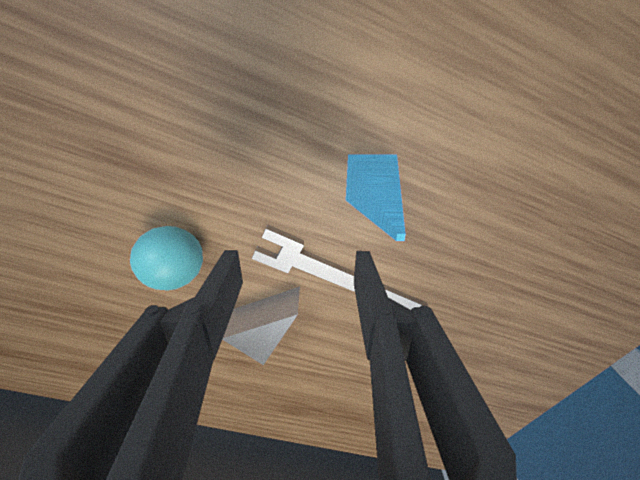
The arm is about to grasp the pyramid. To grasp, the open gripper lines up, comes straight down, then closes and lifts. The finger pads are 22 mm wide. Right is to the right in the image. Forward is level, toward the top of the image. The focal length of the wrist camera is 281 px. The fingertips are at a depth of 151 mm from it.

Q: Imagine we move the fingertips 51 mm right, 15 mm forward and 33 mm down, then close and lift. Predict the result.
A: It's held firmly, and lifts cleanly.

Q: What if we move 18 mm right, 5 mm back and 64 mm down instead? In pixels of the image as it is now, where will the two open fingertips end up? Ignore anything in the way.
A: (285, 221) and (368, 222)

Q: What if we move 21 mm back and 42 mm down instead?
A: (259, 255) and (345, 256)
